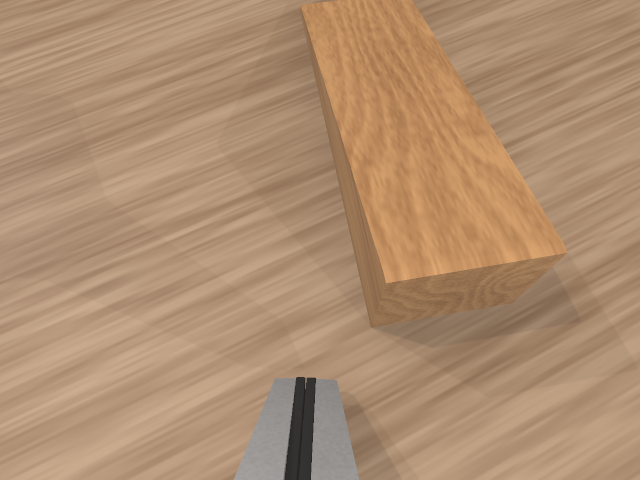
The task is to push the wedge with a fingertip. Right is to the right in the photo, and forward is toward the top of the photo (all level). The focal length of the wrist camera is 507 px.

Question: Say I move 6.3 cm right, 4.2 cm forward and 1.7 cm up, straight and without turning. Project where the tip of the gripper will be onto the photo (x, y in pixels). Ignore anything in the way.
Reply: (618, 165)

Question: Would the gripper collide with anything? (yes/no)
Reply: yes
